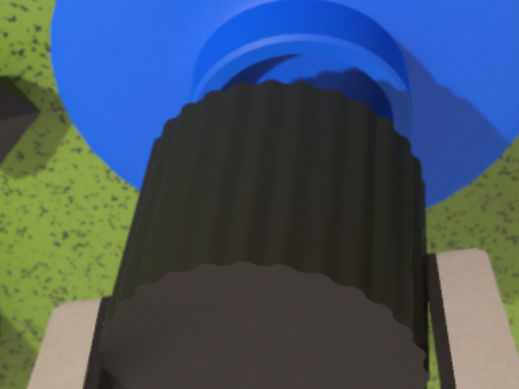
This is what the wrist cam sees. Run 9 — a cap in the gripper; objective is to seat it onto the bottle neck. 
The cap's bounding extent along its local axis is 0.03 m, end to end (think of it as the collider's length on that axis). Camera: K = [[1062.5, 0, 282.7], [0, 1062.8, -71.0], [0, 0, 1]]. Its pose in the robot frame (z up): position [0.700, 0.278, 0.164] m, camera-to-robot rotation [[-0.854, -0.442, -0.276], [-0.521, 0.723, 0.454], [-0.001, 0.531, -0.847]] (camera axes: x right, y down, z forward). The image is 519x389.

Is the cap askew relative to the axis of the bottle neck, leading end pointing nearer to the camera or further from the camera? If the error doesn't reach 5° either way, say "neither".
neither
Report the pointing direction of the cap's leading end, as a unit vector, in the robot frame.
[-0.07, -0.06, -1.00]
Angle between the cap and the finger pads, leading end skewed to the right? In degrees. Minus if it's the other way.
5
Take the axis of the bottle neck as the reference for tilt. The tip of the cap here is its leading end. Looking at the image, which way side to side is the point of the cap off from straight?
Right
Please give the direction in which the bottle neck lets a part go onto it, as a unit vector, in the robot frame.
[0.00, 0.00, -1.00]
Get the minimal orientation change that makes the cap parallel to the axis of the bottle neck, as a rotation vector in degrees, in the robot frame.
[4, -4, 0]
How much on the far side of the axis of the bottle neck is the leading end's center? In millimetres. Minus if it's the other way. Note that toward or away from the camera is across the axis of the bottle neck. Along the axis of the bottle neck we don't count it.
-0.5
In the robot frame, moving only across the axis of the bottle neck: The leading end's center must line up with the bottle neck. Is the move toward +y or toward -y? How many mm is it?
0.8 mm -y
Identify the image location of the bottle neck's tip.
(301, 126)
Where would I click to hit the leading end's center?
(285, 185)
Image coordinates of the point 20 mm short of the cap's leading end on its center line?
(271, 301)
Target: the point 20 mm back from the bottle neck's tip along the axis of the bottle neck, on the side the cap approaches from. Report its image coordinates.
(302, 225)
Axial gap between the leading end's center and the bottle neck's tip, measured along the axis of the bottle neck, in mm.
12.8 mm
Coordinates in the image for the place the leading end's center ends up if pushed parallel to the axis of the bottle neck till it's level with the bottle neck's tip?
(285, 124)
